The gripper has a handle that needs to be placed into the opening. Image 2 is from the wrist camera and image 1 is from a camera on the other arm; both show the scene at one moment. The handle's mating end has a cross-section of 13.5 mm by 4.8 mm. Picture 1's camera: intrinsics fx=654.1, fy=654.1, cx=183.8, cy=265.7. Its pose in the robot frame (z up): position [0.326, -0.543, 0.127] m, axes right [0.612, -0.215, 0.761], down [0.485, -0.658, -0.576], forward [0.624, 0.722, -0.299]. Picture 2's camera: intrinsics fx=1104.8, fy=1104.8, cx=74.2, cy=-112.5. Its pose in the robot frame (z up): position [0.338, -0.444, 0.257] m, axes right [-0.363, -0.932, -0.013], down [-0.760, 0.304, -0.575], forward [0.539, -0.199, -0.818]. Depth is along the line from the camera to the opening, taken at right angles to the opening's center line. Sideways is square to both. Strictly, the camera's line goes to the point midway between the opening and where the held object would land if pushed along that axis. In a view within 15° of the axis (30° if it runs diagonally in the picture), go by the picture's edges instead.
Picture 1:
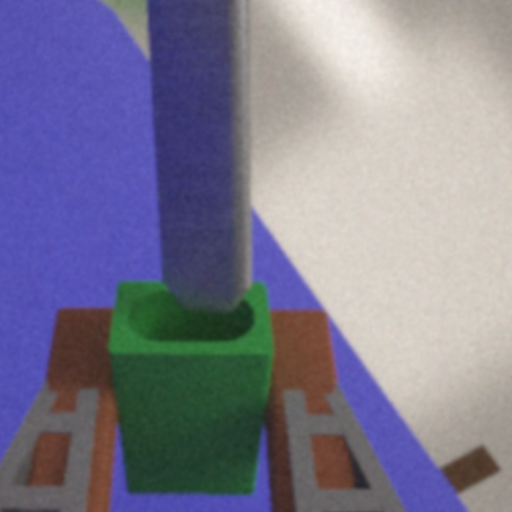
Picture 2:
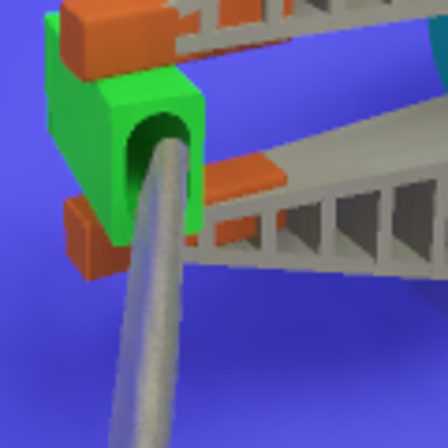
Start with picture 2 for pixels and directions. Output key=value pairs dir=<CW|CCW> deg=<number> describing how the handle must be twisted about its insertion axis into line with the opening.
dir=CCW deg=17
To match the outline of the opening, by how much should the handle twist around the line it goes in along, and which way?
Anticlockwise, 17°.
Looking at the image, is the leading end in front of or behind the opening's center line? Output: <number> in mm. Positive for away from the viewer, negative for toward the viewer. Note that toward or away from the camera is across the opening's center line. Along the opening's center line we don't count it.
-1.9
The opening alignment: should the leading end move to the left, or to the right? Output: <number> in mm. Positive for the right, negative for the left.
-1.4
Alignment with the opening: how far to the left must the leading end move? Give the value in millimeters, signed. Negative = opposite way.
1.4
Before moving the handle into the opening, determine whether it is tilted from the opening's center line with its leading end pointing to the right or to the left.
right
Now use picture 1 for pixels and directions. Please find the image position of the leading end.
(207, 307)
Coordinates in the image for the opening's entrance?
(191, 315)
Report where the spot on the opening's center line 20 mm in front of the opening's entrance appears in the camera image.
(191, 209)
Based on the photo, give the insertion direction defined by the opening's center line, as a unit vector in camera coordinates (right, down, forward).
[0.00, 0.74, 0.67]
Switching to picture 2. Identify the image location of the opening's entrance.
(158, 170)
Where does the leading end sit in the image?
(164, 163)
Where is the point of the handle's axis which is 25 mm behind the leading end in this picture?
(155, 265)
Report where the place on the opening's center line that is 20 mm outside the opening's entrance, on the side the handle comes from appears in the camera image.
(209, 240)
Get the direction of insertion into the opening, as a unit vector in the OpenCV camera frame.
[-0.28, -0.24, 0.93]
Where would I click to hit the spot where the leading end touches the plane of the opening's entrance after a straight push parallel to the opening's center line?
(159, 156)
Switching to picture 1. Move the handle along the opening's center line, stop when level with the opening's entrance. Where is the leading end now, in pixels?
(206, 316)
